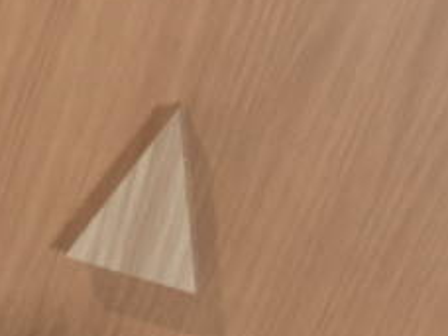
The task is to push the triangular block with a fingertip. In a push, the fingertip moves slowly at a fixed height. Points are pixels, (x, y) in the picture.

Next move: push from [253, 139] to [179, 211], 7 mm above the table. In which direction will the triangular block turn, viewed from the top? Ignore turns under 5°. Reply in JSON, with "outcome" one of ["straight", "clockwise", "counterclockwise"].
{"outcome": "straight"}
